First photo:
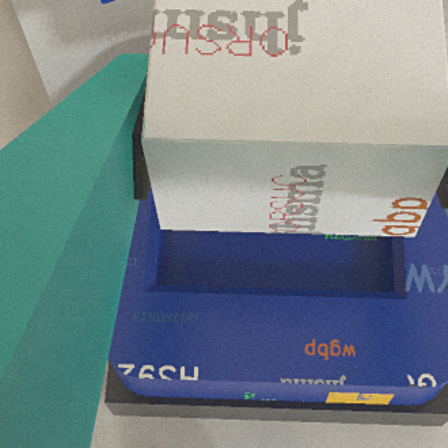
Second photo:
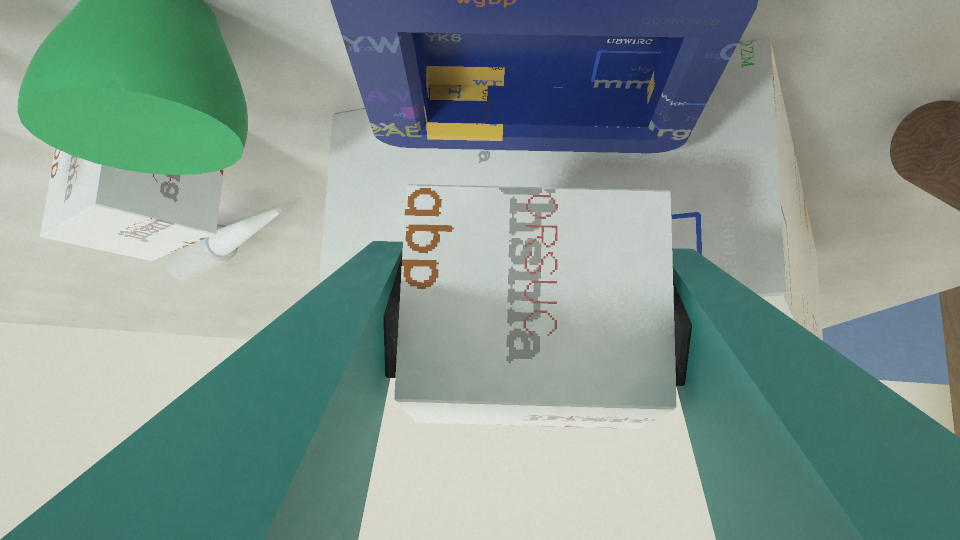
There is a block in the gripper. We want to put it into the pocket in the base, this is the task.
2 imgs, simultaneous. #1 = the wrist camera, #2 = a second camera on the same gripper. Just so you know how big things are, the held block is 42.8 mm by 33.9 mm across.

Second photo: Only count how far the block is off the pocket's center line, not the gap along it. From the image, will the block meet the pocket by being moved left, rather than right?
No
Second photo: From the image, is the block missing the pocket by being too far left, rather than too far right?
Yes
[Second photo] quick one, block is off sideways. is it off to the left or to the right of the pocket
to the left
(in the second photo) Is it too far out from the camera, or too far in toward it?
Too far in toward the camera, 0.8 mm.
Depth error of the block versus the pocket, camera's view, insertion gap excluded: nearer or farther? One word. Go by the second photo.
nearer
